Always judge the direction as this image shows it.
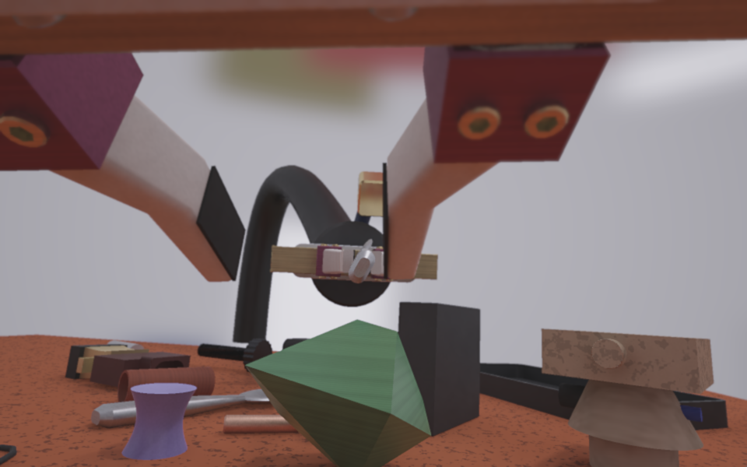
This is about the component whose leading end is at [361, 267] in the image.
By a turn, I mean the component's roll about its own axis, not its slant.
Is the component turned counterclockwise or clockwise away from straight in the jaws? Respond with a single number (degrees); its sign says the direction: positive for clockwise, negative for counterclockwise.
+27.1
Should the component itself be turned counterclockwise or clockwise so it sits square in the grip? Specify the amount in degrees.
counterclockwise, 27.1°
